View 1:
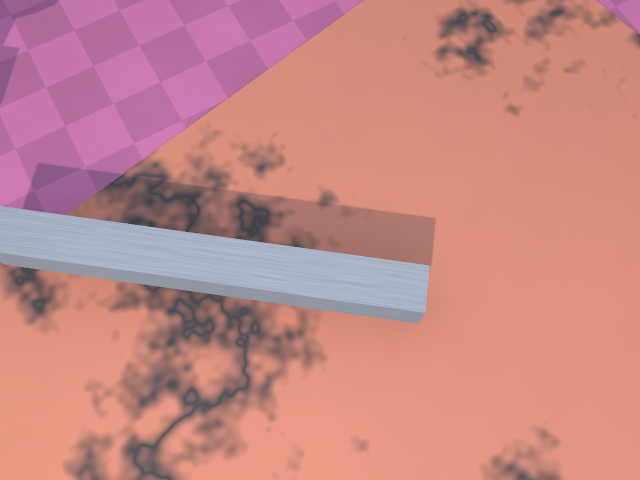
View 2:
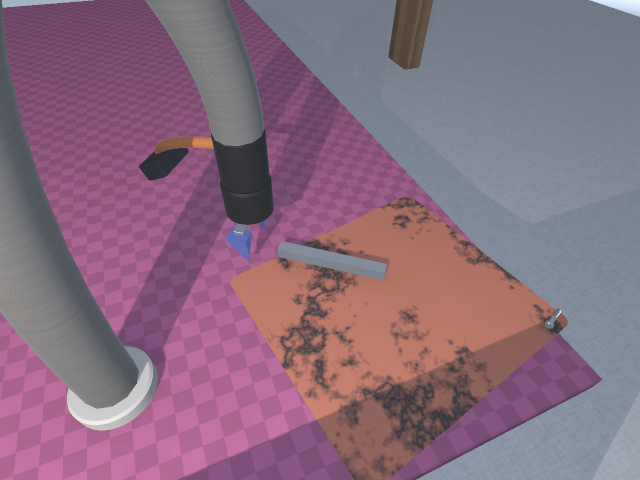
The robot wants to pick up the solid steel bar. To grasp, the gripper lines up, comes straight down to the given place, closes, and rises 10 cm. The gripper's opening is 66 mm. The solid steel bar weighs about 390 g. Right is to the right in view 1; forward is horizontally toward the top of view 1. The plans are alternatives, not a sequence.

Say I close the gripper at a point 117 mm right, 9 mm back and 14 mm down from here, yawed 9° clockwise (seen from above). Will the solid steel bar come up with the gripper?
Yes

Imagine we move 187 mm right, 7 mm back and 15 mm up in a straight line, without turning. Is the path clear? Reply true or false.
true

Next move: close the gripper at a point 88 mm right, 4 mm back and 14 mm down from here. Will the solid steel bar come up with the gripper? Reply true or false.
true

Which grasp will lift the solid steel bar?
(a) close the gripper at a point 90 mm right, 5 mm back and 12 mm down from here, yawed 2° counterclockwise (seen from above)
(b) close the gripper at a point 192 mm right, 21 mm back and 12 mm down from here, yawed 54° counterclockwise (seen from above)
(a)

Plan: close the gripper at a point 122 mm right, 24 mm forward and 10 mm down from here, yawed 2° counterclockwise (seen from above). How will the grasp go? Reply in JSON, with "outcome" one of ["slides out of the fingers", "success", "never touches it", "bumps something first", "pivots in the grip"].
{"outcome": "bumps something first"}

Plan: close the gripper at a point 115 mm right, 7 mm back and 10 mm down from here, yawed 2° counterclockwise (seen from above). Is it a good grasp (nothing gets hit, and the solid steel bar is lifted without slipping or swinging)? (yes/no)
yes

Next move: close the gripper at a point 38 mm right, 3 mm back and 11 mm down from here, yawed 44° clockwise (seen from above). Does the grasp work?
No

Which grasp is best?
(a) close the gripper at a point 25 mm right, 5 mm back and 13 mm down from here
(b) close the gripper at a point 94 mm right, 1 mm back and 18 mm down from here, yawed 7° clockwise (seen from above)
(b)

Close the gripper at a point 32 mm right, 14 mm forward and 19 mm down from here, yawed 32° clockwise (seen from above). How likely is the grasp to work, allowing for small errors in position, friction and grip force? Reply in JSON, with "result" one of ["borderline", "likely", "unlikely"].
{"result": "unlikely"}
